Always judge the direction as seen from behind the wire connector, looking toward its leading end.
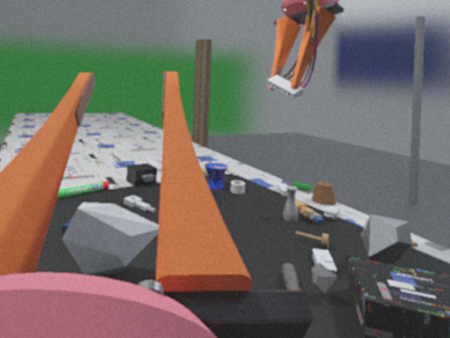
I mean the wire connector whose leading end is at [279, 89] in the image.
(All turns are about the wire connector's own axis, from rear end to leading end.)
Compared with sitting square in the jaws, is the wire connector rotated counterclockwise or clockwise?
Counterclockwise
